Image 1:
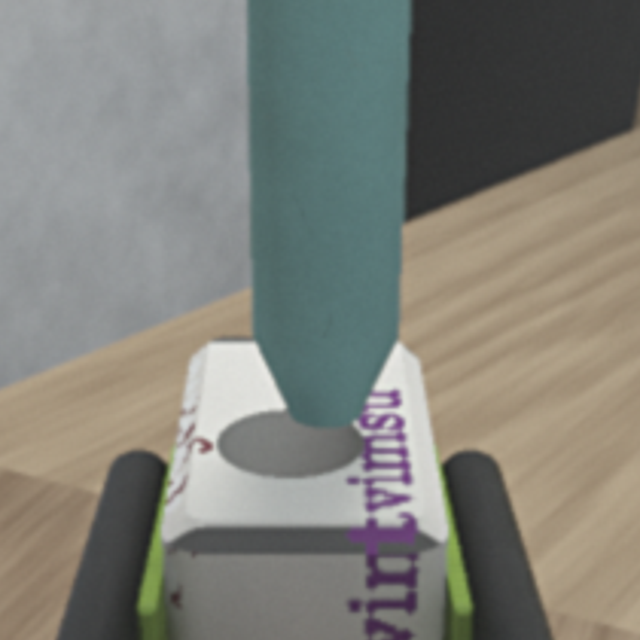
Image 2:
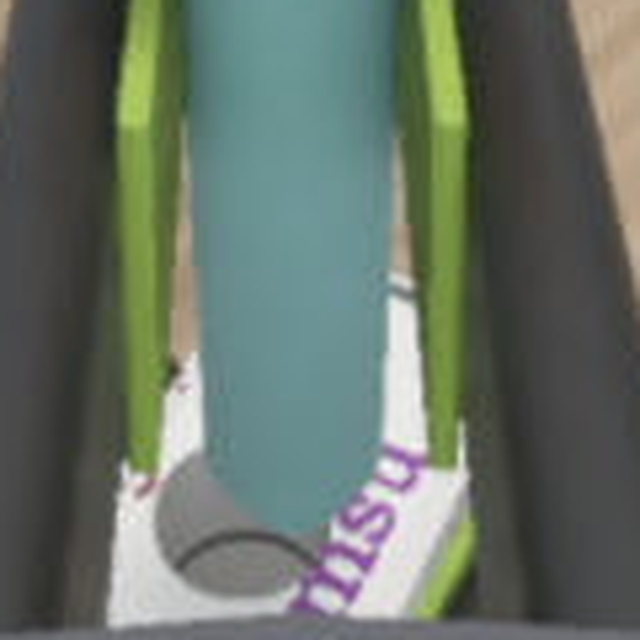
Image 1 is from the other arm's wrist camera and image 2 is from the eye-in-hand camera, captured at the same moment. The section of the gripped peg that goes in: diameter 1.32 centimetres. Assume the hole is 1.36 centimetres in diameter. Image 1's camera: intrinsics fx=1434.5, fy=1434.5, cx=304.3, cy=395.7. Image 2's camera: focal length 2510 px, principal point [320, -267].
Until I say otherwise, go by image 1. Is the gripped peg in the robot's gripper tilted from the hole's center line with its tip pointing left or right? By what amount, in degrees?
0 degrees

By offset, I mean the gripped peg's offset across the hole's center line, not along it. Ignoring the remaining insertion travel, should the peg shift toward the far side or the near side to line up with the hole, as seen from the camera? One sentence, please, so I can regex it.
It should shift toward the near side.

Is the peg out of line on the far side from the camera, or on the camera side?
On the far side from the camera, 2.4 mm.

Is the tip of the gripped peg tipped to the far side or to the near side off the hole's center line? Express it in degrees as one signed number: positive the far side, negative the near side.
0
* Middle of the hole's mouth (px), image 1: [290, 442]
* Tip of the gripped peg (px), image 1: [325, 411]
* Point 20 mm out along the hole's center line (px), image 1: [289, 233]
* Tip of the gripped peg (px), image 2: [294, 494]
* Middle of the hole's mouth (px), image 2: [242, 516]
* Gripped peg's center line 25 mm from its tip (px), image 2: [292, 302]
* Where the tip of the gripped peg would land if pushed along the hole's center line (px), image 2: [294, 507]
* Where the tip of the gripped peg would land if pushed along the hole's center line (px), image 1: [325, 430]
